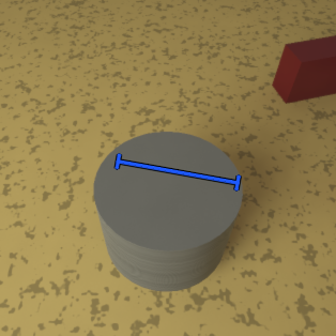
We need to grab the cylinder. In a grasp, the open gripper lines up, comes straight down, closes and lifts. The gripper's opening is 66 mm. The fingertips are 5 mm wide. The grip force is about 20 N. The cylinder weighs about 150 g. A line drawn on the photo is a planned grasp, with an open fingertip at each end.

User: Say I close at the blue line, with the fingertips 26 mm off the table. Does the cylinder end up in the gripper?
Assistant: No.
